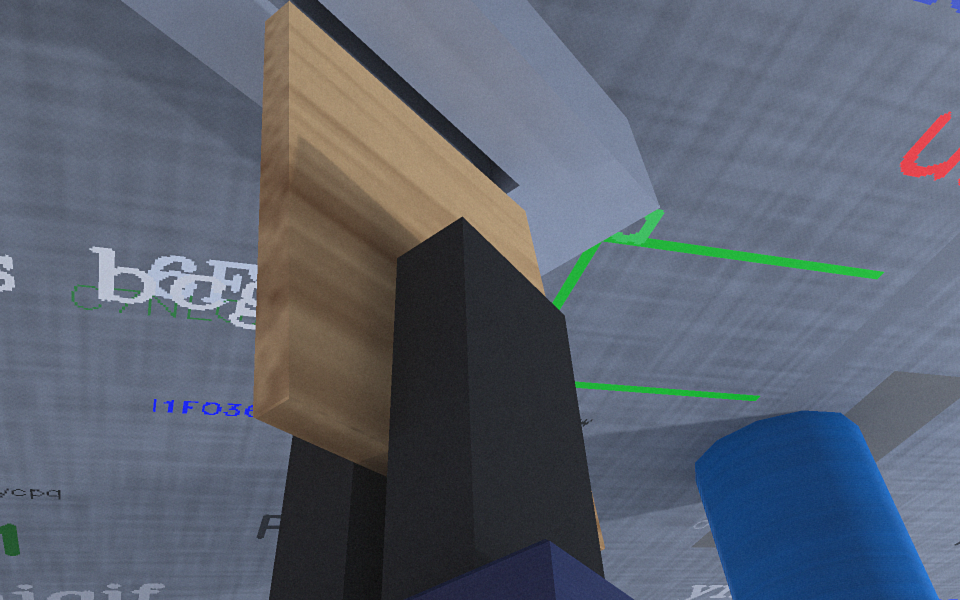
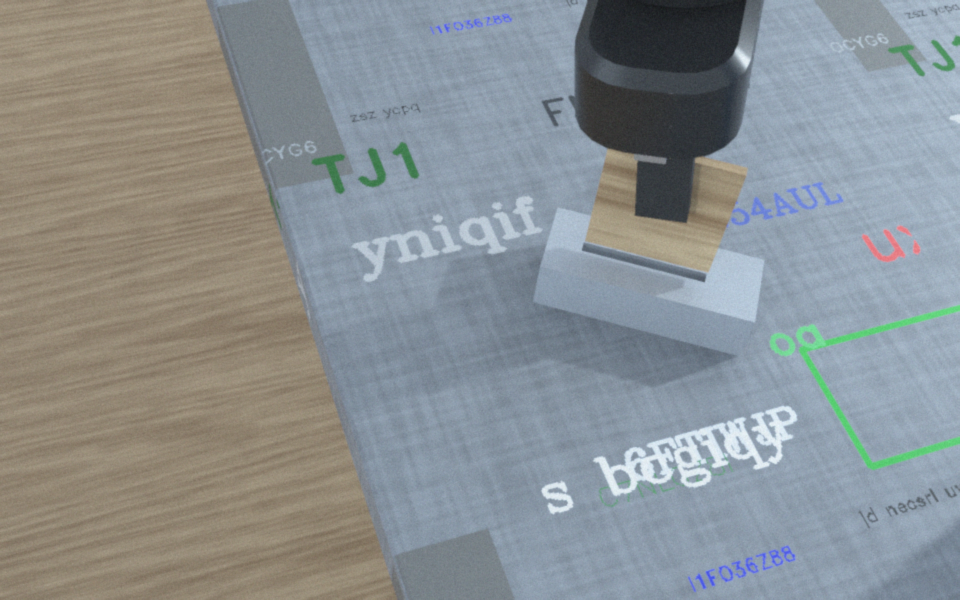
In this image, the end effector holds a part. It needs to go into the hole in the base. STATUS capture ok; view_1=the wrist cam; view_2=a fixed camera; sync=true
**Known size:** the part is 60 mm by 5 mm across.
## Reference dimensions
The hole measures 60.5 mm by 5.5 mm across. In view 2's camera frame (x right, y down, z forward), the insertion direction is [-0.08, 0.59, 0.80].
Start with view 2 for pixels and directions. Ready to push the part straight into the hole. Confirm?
Yes. It's lined up and straight, so slide it straight in.
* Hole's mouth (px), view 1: (407, 102)
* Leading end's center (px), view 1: (412, 127)
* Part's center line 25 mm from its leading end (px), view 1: (426, 235)
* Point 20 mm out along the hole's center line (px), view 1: (417, 182)
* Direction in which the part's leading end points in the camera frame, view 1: [-0.14, -0.77, 0.62]
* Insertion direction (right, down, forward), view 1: [-0.14, -0.77, 0.62]
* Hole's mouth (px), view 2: (643, 262)
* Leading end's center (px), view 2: (647, 253)
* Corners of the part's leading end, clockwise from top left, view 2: (586, 233), (709, 265), (708, 273), (584, 241)
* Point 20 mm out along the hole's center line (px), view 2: (652, 235)
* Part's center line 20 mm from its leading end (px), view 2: (655, 226)
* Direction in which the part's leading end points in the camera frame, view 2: [-0.08, 0.59, 0.80]
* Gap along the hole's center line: 6.8 mm
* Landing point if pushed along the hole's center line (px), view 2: (644, 262)
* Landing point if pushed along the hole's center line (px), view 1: (408, 102)
